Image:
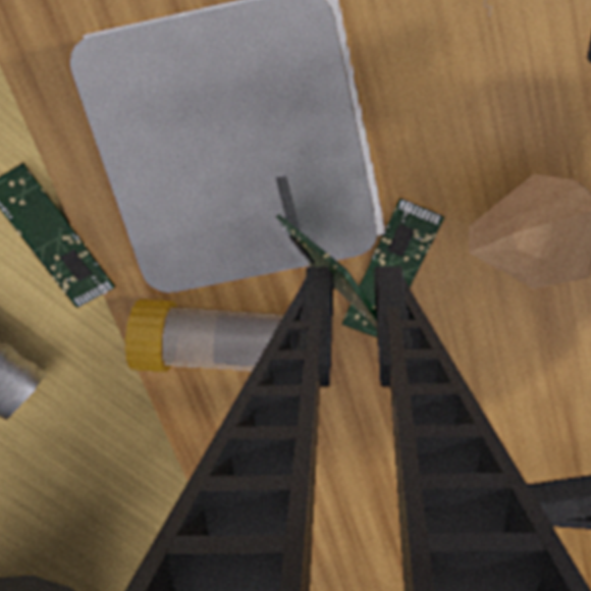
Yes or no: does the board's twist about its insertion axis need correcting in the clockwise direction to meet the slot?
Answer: Yes

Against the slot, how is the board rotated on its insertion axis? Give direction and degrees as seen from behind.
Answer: Anticlockwise 20°

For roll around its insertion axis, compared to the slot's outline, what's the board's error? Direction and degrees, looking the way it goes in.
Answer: Counterclockwise 20°

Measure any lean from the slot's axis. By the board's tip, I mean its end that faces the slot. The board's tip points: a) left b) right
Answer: a

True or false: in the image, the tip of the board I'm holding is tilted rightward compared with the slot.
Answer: False

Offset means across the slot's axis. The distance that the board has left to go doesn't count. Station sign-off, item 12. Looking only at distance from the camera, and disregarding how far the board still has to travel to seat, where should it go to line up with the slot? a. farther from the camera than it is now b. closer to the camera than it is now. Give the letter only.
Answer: b

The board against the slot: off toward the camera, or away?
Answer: away

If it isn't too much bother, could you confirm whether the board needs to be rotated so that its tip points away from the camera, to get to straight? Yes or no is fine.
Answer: No

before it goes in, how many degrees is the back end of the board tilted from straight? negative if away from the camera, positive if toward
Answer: +11°

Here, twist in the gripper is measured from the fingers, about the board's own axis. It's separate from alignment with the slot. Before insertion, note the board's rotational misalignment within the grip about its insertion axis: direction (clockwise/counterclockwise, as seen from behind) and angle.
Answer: Counterclockwise, 32°

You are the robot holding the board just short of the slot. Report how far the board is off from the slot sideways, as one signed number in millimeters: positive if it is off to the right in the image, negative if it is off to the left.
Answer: +4.3 mm

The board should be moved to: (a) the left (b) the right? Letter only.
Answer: a

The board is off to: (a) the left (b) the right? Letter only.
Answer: b
